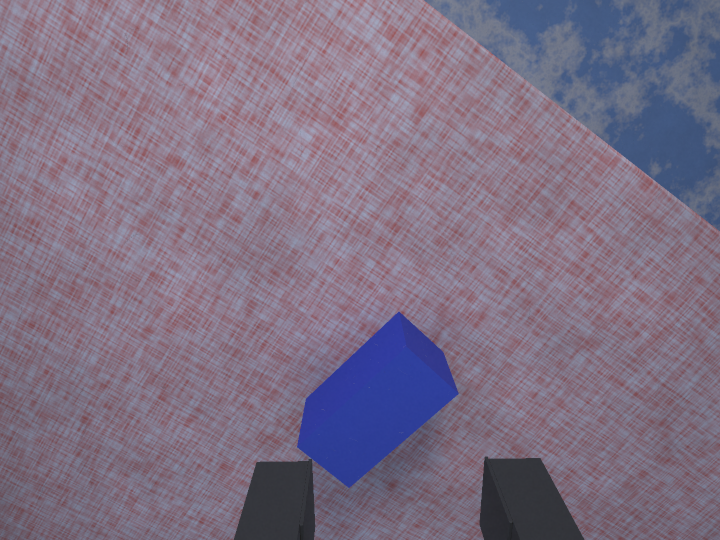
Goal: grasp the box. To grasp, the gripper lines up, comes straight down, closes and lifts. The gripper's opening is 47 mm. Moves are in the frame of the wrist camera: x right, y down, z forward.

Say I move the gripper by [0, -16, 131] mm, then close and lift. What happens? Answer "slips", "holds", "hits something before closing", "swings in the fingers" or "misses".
hits something before closing

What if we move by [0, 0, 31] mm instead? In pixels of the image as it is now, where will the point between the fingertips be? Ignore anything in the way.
[390, 450]

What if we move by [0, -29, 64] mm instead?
[385, 350]

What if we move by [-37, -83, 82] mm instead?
[302, 224]

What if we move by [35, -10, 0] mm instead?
[523, 454]

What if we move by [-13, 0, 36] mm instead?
[353, 445]

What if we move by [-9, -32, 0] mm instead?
[367, 376]
